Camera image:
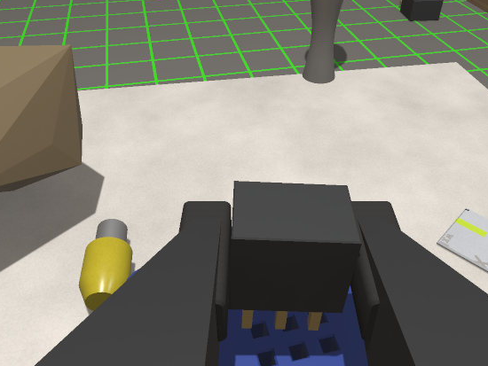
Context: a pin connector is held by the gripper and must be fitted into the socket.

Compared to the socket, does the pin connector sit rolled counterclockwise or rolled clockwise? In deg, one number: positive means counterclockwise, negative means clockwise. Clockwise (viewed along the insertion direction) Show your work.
Across its tip, its midline runs from [241, 309] to [315, 311]
Matched to the socket, that would run from [242, 317] to [313, 303]
So it's rolled about 14° clockwise
Final answer: -14

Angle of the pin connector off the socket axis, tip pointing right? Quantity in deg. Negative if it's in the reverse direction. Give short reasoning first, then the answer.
Tip at [278, 310]
30 mm back along its center line: [291, 225]
If it were straight, that would be at [285, 225]
The difference has a component of 5.8 px right
At about 4.77 px/mm, that's 5.8 / 4.77 = 1.2 mm
Its upper end leans asin(1.2 / 30) = 2° that way, so its tip points left
Final answer: -2

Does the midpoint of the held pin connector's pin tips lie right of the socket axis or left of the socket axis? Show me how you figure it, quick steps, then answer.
Tip at [278, 310], socket at [292, 336]
Gap along the axis ≈ 7.5 mm
Pushed straight in, it lands at [277, 327]
Its miss has a component of 16.0 px left
Scale that way ≈ 3.93 px/mm
Offset = 16.0 / 3.93 = 4.1 mm
Final answer: left

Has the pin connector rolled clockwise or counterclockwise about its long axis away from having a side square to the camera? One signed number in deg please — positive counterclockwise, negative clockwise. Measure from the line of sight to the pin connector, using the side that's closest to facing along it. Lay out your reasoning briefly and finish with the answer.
Across its tip, its midline runs from [241, 309] to [315, 311]
Square to the camera, that would run from [242, 303] to [315, 317]
So it's rolled about 10° counterclockwise
Final answer: 10

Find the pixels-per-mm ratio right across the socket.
4.0

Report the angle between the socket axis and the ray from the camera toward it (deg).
32
